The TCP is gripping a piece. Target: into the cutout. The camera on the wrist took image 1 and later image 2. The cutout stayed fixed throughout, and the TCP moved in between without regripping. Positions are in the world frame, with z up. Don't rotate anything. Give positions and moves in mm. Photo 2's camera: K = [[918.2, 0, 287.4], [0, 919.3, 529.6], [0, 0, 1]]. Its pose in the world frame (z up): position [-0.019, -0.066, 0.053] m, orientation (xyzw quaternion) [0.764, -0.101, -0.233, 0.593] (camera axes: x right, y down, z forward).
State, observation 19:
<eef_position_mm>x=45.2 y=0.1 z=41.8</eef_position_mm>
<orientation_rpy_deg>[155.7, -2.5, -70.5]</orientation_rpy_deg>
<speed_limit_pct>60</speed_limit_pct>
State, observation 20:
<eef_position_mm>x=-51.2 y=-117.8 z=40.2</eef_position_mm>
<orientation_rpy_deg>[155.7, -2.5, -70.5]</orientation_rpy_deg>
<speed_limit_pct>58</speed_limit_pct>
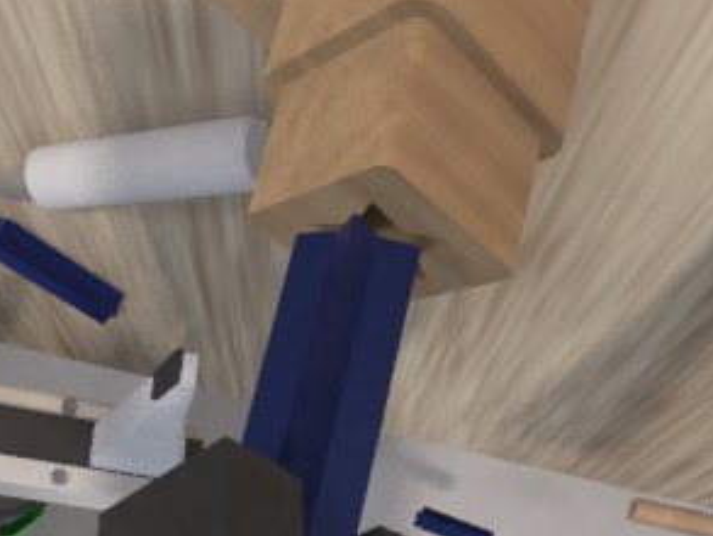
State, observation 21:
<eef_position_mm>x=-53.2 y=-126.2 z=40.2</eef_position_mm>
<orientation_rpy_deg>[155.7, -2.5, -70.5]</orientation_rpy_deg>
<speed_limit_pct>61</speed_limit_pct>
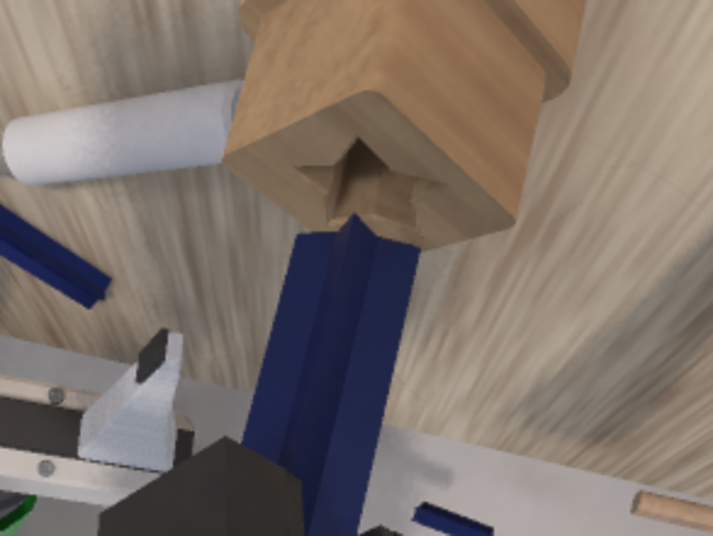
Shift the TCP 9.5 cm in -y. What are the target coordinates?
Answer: x=-53.2 y=-221.2 z=40.2
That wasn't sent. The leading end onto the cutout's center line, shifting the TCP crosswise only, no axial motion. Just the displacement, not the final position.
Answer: x=-0.9 y=-0.4 z=0.0
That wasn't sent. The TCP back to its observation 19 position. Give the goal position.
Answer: x=45.2 y=0.1 z=41.8
